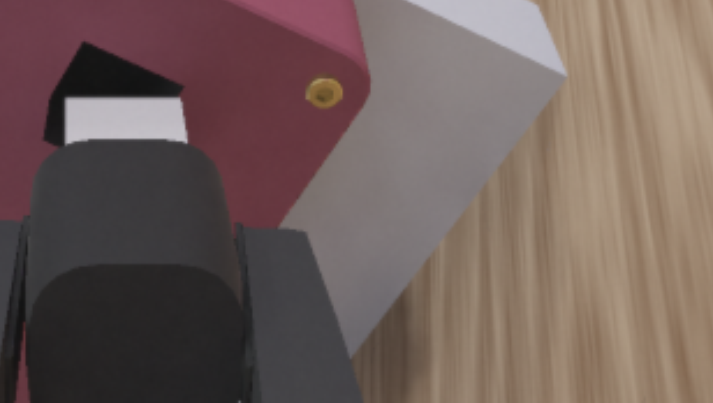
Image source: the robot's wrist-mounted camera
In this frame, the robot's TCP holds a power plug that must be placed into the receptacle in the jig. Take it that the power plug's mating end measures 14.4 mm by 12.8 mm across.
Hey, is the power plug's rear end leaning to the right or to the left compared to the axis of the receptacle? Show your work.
Tip at [122, 155]
30 mm back along its center line: [131, 305]
If it were straight, that would be at [112, 349]
The difference has a component of 16.4 px to the right
At about 10.57 px/mm, that's 16.4 / 10.57 = 1.6 mm
Its rear end leans asin(1.6 / 30) = 3° that way, so its tip points to the left
=> Right
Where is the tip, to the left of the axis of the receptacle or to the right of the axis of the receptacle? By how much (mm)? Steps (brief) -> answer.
Tip at [122, 155], receptacle at [105, 110]
Gap along the axis ≈ 5.4 mm
Pushed straight in, it lands at [123, 127]
Its miss has a component of 19.2 px to the right
Scale that way ≈ 8.58 px/mm
Offset = 19.2 / 8.58 = 2.2 mm
=> Right, 2.2 mm
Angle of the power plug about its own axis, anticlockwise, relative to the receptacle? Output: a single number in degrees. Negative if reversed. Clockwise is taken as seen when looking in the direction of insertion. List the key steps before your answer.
Across its tip, its midline runs from [65, 155] to [178, 155]
Matched to the receptacle, that would run from [71, 132] to [172, 178]
So it's rolled about 26° anticlockwise
=> 26
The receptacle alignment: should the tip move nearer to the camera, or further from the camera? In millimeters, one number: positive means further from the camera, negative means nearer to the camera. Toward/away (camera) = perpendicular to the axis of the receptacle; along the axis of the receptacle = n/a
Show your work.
Tip at [122, 155], receptacle at [105, 110]
Gap along the axis ≈ 5.4 mm
Pushed straight in, it lands at [123, 127]
Its miss has a component of 16.1 px further from the camera
Scale that way ≈ 7.11 px/mm
Offset = 16.1 / 7.11 = 2.3 mm
=> -2.3
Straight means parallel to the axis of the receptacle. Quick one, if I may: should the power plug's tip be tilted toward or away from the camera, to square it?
Toward
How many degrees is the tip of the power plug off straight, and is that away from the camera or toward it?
10°, away from the camera
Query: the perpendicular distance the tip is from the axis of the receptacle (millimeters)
3.2 mm
